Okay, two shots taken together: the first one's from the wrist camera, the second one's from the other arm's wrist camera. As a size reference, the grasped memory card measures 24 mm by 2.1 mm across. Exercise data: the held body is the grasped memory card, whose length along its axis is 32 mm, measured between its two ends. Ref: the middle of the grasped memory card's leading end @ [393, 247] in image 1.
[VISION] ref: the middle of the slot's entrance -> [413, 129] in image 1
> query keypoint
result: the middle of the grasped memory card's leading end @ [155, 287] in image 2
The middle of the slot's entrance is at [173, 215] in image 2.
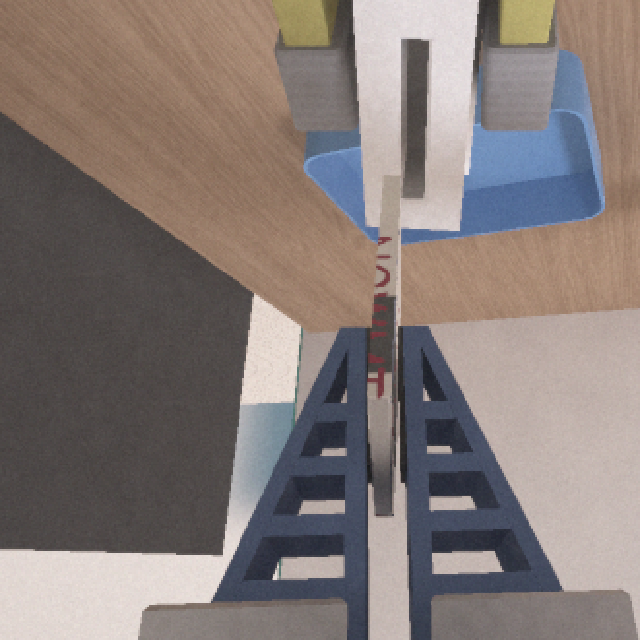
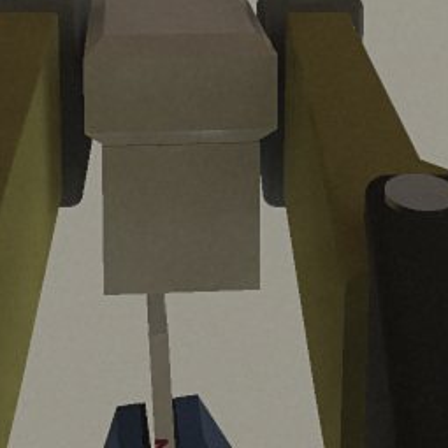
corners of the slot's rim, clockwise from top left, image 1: [400, 40], [428, 41], [423, 201], [401, 200]
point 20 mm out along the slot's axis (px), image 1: [402, 233]
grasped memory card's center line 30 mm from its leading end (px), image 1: [382, 447]
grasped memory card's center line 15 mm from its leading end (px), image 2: [162, 414]
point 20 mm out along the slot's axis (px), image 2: [175, 396]
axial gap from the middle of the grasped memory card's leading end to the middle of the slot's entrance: 12.5 mm
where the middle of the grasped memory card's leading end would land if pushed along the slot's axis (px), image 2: [154, 182]
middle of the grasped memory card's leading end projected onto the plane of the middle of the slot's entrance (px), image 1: [400, 186]
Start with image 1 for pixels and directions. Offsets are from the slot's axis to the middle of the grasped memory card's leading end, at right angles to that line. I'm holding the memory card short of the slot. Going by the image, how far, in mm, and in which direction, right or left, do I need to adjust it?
0.9 mm, right
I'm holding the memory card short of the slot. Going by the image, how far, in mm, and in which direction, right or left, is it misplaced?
0.9 mm, left
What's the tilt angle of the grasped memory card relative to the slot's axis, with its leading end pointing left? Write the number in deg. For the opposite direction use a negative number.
2
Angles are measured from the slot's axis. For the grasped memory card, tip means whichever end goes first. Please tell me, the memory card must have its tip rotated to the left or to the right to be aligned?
To the right.
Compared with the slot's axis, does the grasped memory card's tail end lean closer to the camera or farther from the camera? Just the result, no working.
closer
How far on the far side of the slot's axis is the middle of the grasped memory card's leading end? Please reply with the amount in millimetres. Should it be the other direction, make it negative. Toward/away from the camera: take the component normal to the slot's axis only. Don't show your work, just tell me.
10.0
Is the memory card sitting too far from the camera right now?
Yes
